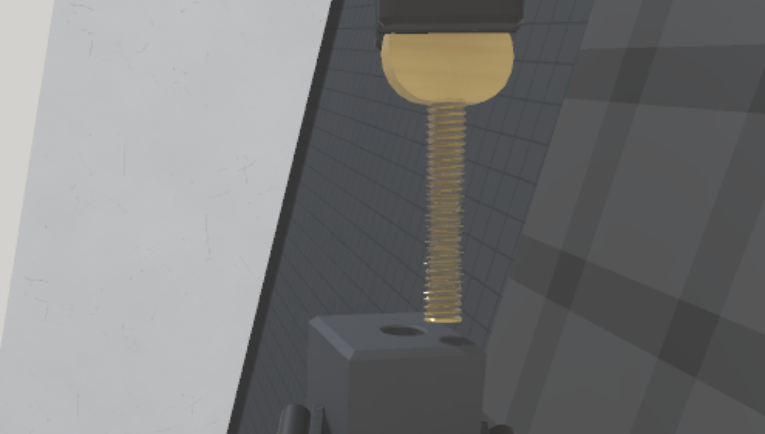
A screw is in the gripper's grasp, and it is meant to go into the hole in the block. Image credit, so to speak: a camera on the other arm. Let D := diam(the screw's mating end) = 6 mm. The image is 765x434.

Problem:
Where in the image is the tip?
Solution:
(442, 321)

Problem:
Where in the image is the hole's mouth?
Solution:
(403, 330)

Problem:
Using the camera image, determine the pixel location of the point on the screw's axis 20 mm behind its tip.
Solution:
(445, 187)

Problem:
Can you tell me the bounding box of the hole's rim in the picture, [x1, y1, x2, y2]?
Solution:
[381, 325, 425, 335]

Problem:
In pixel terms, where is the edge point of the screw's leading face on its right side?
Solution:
(462, 321)

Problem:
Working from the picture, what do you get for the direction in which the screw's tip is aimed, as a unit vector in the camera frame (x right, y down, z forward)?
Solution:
[0.00, 0.99, 0.15]

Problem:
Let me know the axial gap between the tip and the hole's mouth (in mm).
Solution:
2.8 mm

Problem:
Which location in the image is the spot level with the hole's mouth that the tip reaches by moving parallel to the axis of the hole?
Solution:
(441, 338)

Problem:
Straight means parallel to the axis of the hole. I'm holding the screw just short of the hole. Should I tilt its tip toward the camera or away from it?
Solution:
Away from the camera.

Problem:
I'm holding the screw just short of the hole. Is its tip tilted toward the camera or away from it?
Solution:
Toward the camera.

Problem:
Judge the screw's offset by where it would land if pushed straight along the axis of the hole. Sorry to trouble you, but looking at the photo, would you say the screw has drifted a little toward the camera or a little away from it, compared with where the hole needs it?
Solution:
toward

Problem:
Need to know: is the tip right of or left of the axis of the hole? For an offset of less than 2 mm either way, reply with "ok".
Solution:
Right
